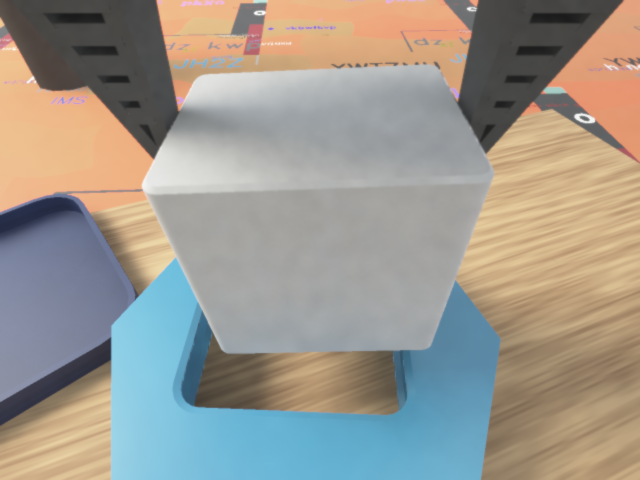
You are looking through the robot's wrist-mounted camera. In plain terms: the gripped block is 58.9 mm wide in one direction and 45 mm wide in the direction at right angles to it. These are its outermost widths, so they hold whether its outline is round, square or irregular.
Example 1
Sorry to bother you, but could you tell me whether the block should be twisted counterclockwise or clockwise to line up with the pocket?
Clockwise

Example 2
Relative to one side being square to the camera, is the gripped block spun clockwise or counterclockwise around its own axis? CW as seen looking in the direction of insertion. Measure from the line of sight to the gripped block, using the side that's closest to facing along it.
Clockwise

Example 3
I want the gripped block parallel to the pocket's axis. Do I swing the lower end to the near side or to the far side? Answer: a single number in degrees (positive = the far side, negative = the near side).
1

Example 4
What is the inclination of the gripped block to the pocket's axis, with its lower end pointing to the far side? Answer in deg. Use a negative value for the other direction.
-1

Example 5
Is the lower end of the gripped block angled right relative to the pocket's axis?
Yes

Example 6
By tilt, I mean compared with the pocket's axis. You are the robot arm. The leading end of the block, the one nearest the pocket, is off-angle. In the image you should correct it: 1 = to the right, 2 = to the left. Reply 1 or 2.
2

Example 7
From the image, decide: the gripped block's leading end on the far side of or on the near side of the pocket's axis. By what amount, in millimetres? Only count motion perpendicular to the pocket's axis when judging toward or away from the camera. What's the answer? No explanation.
Far side, 7.1 mm

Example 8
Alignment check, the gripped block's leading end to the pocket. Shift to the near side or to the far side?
Near side
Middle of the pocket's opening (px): [298, 326]
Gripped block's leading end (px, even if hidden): [324, 286]
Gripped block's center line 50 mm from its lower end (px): [317, 150]
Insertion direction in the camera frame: [0.00, 0.67, 0.74]
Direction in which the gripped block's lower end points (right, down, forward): [0.04, 0.68, 0.73]
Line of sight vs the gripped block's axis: 36°
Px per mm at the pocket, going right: 3.1
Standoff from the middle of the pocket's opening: 11.5 mm
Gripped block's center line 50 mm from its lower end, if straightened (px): [327, 150]
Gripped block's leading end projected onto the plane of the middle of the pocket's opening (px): [324, 306]
